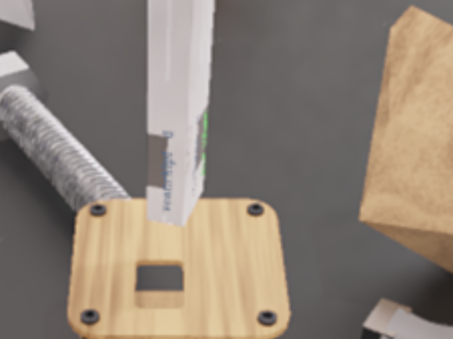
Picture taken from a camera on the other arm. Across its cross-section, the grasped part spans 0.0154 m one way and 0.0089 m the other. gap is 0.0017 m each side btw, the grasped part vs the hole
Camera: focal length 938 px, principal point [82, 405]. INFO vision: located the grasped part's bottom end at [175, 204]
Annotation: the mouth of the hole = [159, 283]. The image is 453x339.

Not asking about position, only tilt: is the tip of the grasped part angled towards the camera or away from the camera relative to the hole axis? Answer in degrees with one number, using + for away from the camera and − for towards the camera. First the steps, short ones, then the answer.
If it were straight, the grasped part would be seen about 54° from end-on
It's seen about 54° from end-on
Its upper end leans 54 - 54 = 0°
=> 0

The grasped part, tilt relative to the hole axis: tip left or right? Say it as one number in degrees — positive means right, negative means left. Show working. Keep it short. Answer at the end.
Tip at [175, 204]
30 mm back along its center line: [179, 86]
If it were straight, that would be at [179, 86]
The difference has a component of 0.0 px right
At about 4.79 px/mm, that's 0.0 / 4.79 = 0.0 mm
Its upper end leans asin(0.0 / 30) = 0° that way
=> 0

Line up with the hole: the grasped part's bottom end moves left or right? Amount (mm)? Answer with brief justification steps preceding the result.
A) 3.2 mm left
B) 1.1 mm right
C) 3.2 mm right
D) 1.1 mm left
Tip at [175, 204], hole at [159, 283]
Gap along the axis ≈ 22.5 mm
Pushed straight in, it lands at [172, 278]
Its miss has a component of 12.9 px right
Scale that way ≈ 4.0 px/mm
Offset = 12.9 / 4.0 = 3.2 mm
=> A

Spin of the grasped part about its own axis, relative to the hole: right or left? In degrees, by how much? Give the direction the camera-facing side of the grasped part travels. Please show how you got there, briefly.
Across its tip, its midline runs from [156, 201] to [193, 208]
Matched to the hole, that would run from [155, 204] to [194, 204]
So it's rolled about 18° left
=> Left, 18 degrees

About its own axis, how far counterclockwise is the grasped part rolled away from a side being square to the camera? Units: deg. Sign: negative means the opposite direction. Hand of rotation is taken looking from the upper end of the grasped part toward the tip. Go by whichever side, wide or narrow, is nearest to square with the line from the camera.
-16

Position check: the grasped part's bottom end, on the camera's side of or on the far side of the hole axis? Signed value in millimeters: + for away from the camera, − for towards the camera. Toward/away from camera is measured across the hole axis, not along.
1.9

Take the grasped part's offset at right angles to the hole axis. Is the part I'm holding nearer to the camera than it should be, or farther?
It's farther than it should be.
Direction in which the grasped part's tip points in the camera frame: [0.04, 0.67, 0.74]
